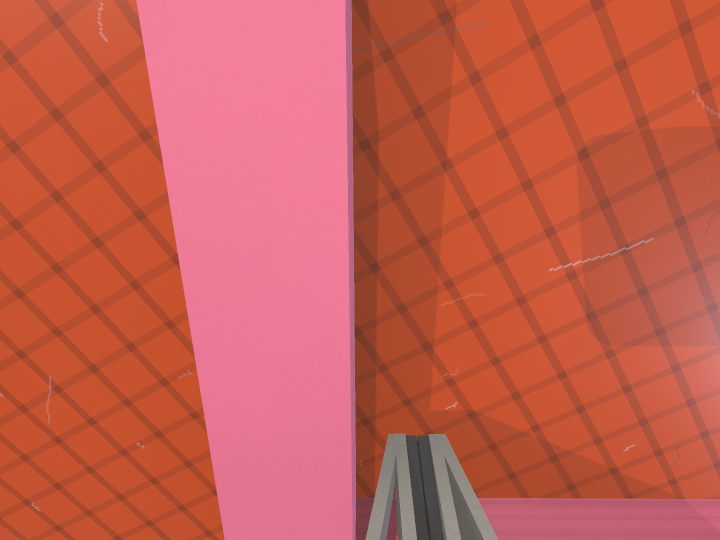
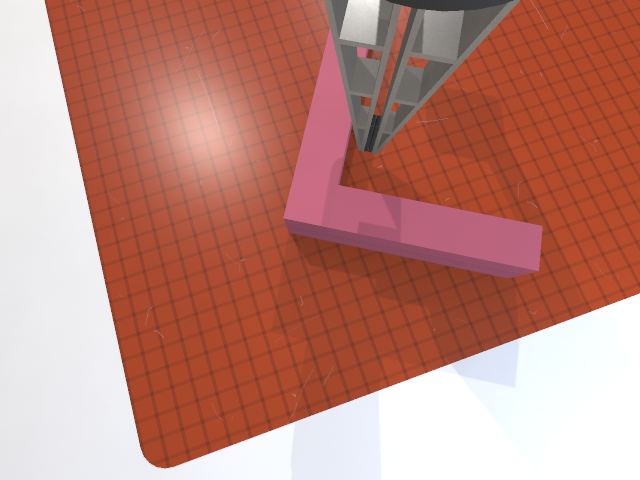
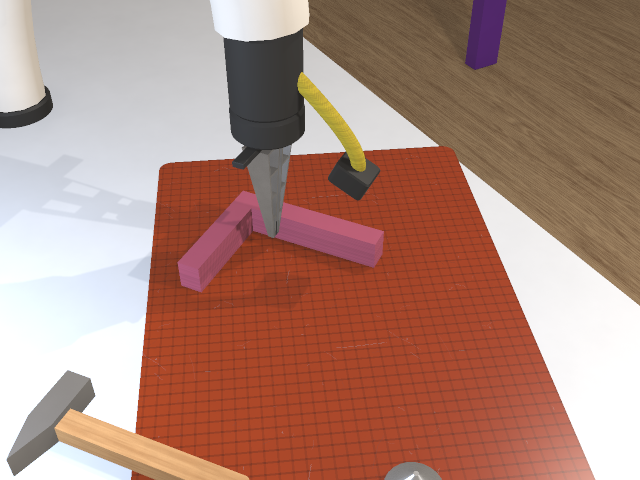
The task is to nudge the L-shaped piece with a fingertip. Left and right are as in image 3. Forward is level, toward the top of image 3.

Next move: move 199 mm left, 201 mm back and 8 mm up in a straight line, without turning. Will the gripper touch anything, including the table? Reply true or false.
true
